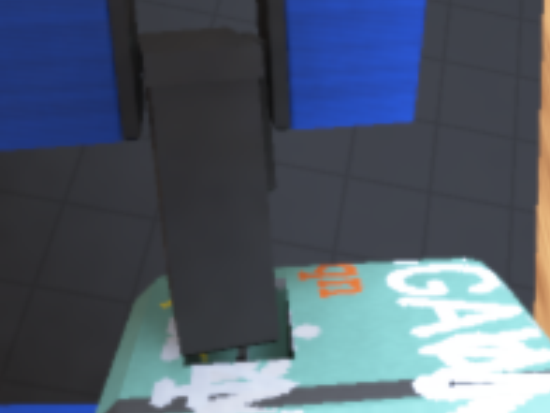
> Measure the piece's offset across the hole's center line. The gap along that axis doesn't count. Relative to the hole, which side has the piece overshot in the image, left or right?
Left

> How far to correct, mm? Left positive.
-1.6 mm

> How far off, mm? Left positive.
1.6 mm

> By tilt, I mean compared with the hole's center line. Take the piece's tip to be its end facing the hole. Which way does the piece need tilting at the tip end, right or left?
Left

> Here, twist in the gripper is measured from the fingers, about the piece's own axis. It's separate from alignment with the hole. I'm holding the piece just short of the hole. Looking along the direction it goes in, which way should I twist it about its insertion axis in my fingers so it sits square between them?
Clockwise

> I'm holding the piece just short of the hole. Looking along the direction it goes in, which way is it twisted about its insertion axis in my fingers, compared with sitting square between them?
Counterclockwise

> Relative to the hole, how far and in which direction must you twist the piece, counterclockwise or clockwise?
Twist it 8° clockwise.

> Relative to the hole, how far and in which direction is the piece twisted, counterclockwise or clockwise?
It's twisted 8° counterclockwise.
